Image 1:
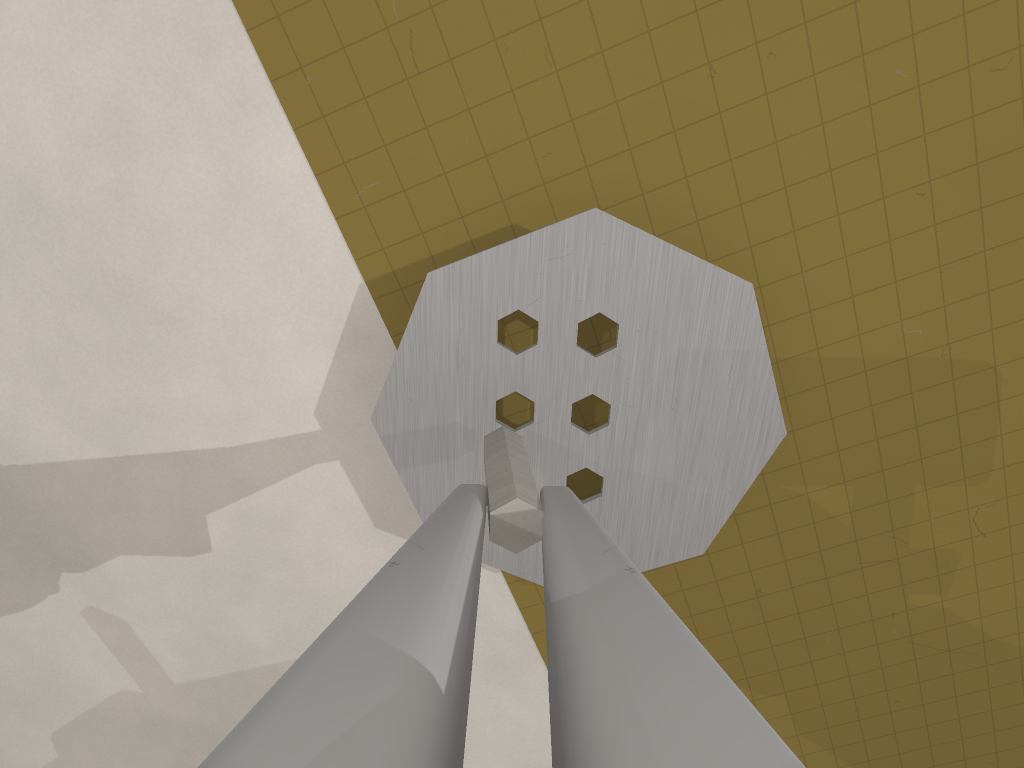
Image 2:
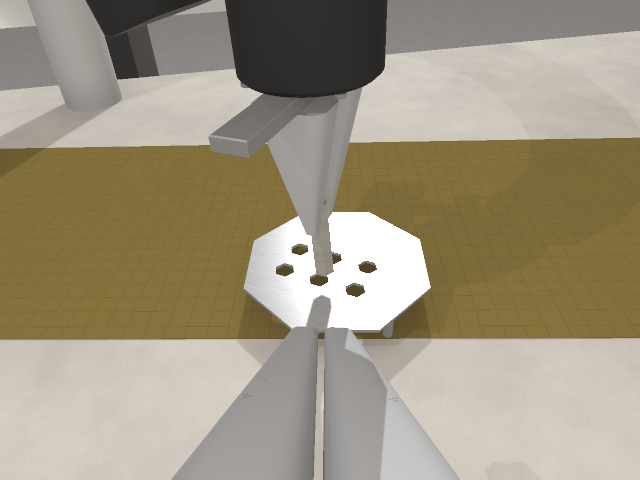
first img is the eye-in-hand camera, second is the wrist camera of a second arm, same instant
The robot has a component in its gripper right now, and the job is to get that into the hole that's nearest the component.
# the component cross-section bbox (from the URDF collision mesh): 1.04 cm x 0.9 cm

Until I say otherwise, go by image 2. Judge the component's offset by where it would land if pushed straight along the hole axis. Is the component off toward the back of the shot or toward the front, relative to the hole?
Toward the front

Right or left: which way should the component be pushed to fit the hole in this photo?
It should be pushed to the left.

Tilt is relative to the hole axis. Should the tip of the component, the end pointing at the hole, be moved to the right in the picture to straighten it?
No

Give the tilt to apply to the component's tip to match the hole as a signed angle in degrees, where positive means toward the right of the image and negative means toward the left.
-4°

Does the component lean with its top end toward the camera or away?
away
